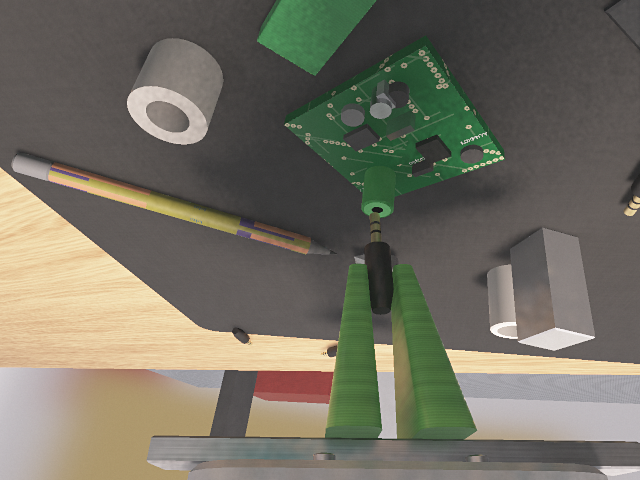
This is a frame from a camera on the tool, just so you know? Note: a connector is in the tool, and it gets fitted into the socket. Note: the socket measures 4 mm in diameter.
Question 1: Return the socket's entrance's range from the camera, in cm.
15.5 cm
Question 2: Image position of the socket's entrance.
(377, 209)
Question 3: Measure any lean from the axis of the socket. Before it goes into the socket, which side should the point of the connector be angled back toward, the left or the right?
It should be angled back toward the right.
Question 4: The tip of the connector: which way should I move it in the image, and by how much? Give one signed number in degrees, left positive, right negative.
-7°
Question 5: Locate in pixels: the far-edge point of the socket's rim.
(377, 213)
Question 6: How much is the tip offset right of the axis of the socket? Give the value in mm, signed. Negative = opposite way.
-1
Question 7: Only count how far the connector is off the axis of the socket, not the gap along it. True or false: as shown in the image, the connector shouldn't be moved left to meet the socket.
True
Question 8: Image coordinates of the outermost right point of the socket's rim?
(383, 210)
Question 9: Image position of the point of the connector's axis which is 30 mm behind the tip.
(380, 292)
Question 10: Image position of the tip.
(374, 214)
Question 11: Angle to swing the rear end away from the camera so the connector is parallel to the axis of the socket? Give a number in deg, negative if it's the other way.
4
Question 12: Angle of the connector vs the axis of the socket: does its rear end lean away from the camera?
no
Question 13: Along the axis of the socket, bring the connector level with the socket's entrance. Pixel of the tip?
(374, 208)
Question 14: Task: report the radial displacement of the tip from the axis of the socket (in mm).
1 mm
